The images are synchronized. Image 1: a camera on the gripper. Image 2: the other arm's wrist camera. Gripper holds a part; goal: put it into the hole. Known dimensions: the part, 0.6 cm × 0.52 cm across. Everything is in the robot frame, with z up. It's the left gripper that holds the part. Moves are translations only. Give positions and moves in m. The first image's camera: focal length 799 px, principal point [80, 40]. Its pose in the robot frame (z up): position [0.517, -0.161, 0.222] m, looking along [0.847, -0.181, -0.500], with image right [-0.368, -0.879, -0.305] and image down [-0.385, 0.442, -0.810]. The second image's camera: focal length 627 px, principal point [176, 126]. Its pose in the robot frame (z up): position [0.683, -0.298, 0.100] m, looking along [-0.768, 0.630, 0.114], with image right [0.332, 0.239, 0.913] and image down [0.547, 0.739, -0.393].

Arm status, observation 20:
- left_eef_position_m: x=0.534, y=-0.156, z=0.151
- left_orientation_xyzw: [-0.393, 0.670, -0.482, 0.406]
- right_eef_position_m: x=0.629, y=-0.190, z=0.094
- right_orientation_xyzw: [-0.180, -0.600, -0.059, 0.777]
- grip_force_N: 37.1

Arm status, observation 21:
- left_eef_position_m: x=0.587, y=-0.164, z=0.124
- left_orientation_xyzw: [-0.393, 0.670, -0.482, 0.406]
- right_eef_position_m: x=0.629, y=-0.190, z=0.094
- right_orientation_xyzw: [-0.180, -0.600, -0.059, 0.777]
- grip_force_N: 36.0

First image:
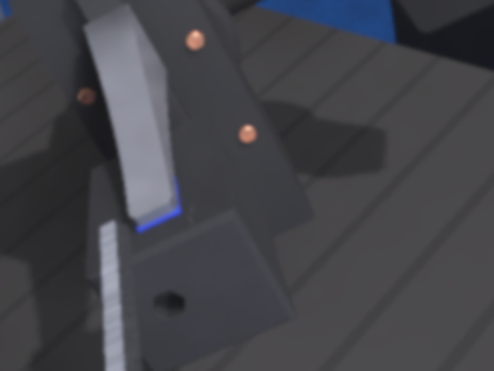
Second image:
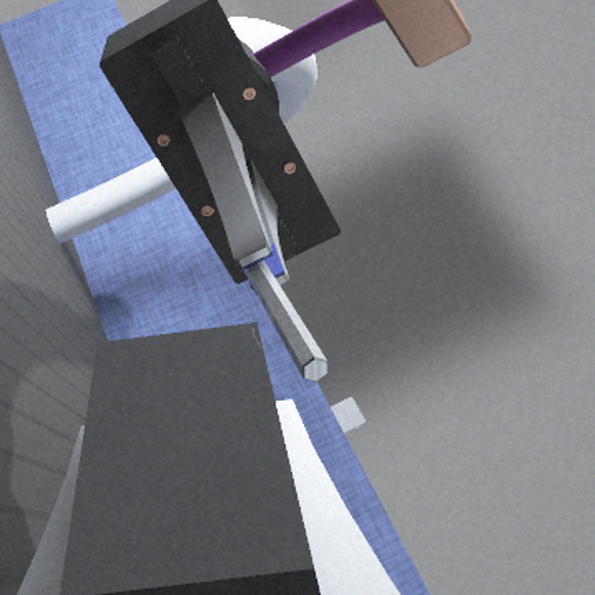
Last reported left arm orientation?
[-0.393, 0.670, -0.482, 0.406]

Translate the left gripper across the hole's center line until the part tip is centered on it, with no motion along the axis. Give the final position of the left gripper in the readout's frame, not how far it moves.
x=0.581, y=-0.166, z=0.101
